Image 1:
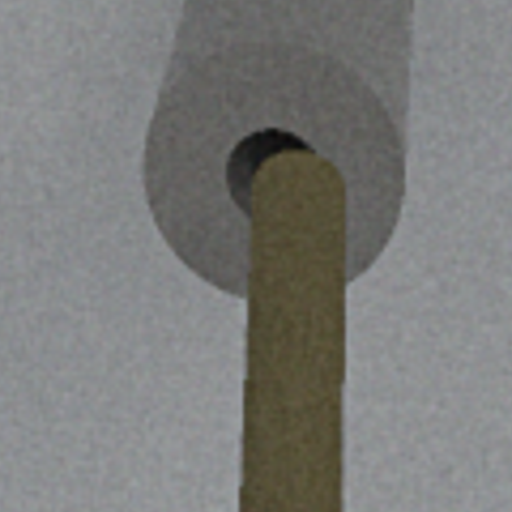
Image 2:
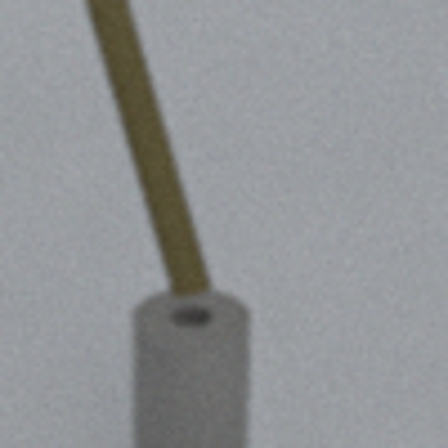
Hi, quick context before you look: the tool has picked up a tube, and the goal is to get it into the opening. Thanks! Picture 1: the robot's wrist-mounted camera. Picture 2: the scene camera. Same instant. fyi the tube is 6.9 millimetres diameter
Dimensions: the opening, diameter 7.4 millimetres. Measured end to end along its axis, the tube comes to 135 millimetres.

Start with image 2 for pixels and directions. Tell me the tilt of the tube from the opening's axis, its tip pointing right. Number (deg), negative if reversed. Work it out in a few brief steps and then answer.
Tip at [191, 289]
50 mm back along its center line: [109, 10]
If it were straight, that would be at [193, 18]
The difference has a component of 84.8 px left
At about 6.23 px/mm, that's 84.8 / 6.23 = 13.6 mm
Its tail end leans asin(13.6 / 50) = 16° that way, so its tip points right
Answer: 16

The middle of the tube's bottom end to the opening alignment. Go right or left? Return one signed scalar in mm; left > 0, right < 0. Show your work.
Tip at [191, 289], opening at [191, 316]
Gap along the axis ≈ 6.9 mm
Pushed straight in, it lands at [191, 325]
Its miss has a component of 0.5 px right
Scale that way ≈ 5.96 px/mm
Offset = 0.5 / 5.96 = 0.1 mm
Answer: 0.1

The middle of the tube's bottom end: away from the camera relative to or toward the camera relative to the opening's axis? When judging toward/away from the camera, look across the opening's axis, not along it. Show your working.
Image 2: tip at [191, 289], opening at [191, 316]
Image 1: tip at [299, 190], opening at [274, 177]
Let g be the gap along the axis, d the offset away from image 2's camera, and s the offset to the right in image 2
s ≈ 0.1 mm
In image 2 it looks 4.5 mm out along the axis: 0.86 g + 0.51 d = 4.5
In image 1 it looks 1.9 mm across the axis (right is positive): -0.7 d - 0.71 s = 1.9
Solving: g = 6.9 mm, d = -2.8 mm
Answer: Toward

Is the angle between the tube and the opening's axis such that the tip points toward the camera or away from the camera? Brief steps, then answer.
If it were straight, the tube would be seen about 60° from end-on
It's seen about 70° from end-on
Its tail end leans 70 - 60 = 10° away from the camera, so its tip points toward the camera
Answer: Toward
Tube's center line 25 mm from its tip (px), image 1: [293, 436]
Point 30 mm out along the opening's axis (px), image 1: [247, 345]
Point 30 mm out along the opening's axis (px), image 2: [192, 159]
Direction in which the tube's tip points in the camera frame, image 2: [0.26, 0.89, 0.39]
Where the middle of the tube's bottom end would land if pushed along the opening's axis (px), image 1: [303, 155]

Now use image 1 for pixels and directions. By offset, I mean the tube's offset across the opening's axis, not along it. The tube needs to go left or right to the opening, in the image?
Left

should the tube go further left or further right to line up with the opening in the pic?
further left
